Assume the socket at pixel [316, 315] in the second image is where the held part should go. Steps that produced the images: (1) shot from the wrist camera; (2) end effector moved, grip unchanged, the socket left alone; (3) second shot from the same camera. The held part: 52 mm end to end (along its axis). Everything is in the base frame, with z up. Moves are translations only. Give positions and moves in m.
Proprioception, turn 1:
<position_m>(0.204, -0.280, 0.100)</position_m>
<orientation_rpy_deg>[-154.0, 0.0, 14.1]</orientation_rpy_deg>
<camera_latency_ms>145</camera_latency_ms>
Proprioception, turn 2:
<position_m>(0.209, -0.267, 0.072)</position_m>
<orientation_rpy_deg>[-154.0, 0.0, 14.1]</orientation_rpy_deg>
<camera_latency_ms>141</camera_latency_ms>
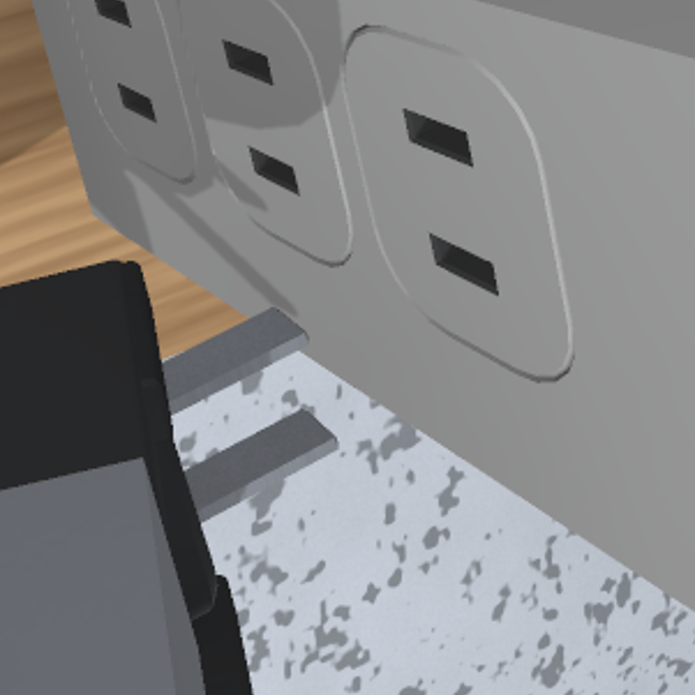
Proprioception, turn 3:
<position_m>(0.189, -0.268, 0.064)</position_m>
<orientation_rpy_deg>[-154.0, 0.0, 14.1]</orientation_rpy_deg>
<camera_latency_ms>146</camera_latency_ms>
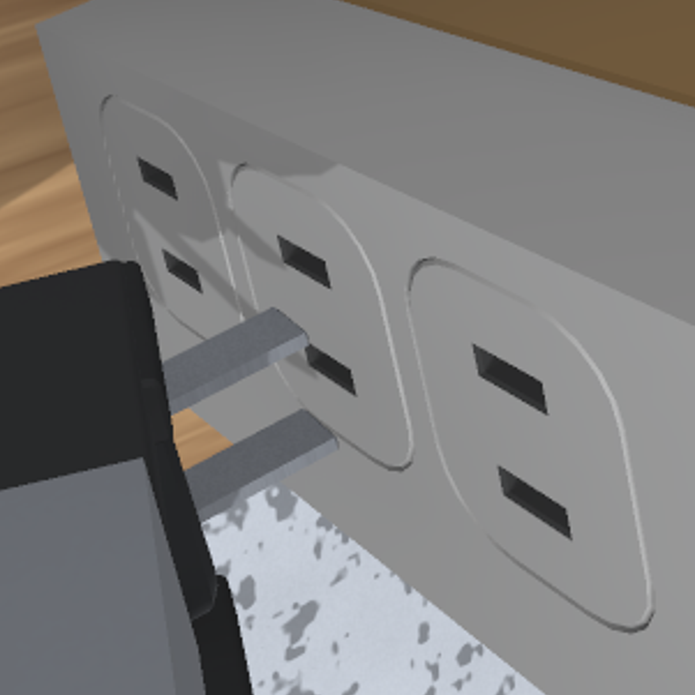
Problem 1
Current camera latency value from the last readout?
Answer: 146 ms
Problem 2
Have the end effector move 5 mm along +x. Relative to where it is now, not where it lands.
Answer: (0.005, 0.000, 0.000)
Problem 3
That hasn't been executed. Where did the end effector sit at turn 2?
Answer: (0.209, -0.267, 0.072)
